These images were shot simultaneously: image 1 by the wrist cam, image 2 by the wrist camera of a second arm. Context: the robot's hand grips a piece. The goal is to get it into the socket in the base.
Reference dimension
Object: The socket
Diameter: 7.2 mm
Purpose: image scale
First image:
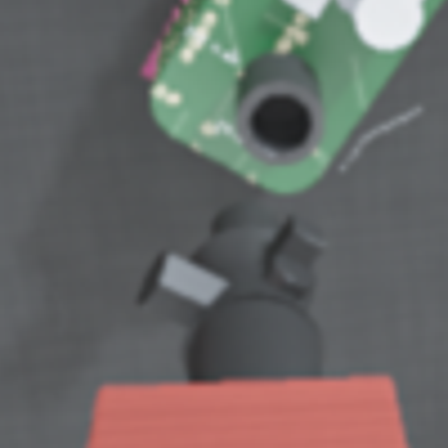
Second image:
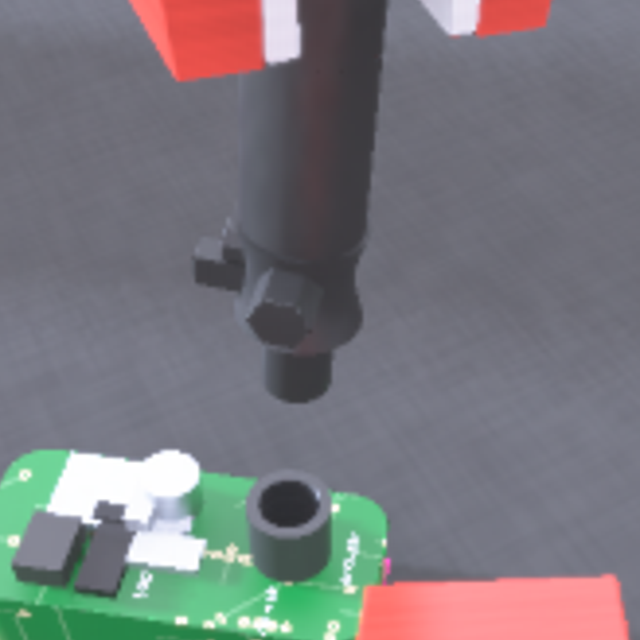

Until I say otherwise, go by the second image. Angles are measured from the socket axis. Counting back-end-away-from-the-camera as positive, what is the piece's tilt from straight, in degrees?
2.5 degrees
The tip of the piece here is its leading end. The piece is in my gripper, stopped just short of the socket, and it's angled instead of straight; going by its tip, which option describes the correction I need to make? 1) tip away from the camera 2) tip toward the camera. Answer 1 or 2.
1
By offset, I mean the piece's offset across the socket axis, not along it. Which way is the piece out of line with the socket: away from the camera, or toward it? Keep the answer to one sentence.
It is out of line toward the camera.
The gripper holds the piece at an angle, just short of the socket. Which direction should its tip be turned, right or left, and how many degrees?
Right, 3.0 degrees
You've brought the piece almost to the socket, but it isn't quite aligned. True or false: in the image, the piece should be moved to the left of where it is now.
True
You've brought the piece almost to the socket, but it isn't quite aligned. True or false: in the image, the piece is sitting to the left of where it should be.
False
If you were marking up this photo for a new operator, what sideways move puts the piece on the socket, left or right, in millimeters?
Left, 1.2 mm
